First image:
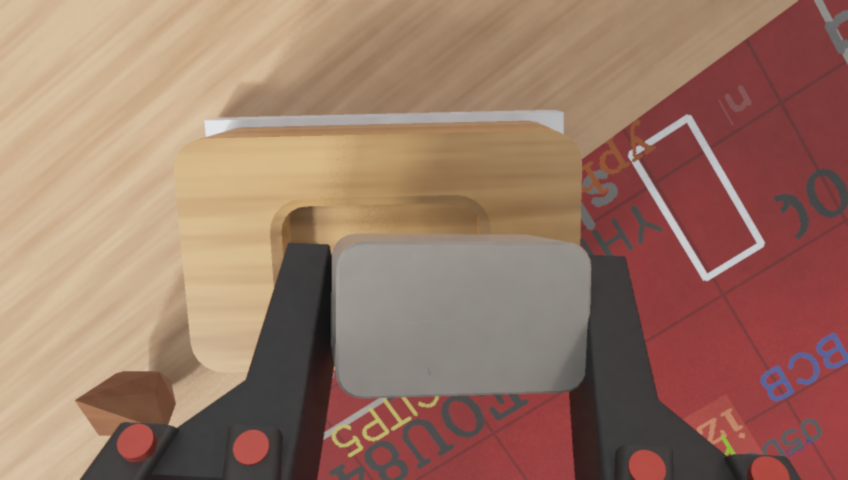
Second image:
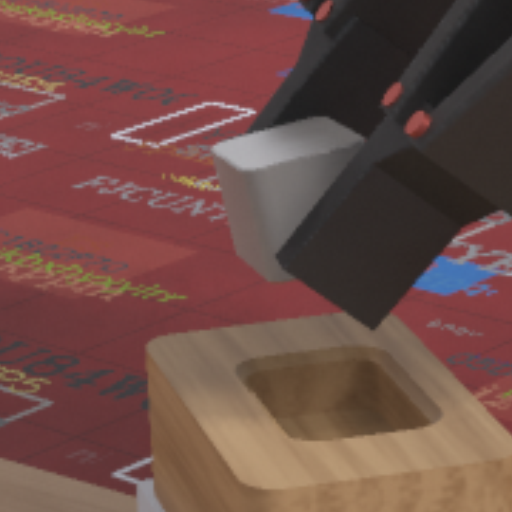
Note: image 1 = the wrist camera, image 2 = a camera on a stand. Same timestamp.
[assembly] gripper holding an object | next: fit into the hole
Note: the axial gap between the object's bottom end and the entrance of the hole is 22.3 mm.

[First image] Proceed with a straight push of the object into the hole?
Not yet. Swing the object's tail end 8° left and 10° away from the camera, pivoting on its leading end. Roll it 3° counterclockwise, as seen from its tail end. Move the object 11.3 mm left and 1.2 mm away from the camera. Then slide it straight in.
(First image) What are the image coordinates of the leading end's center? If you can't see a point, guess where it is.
(441, 299)
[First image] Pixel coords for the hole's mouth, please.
(381, 267)
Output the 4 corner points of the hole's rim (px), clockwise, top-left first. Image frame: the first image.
(277, 208), (481, 204), (481, 324), (286, 328)
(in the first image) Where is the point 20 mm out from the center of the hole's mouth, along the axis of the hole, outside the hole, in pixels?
(375, 297)
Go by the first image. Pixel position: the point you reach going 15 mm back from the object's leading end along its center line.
(459, 313)
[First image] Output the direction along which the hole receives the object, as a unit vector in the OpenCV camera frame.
[0.00, -0.22, 0.97]
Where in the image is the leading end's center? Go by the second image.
(312, 252)
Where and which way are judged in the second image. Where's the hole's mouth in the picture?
(336, 391)
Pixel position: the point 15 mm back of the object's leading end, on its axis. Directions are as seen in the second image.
(292, 172)
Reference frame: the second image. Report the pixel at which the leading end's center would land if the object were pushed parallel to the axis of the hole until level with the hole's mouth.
(317, 370)
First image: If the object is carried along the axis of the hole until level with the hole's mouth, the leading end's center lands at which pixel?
(438, 265)
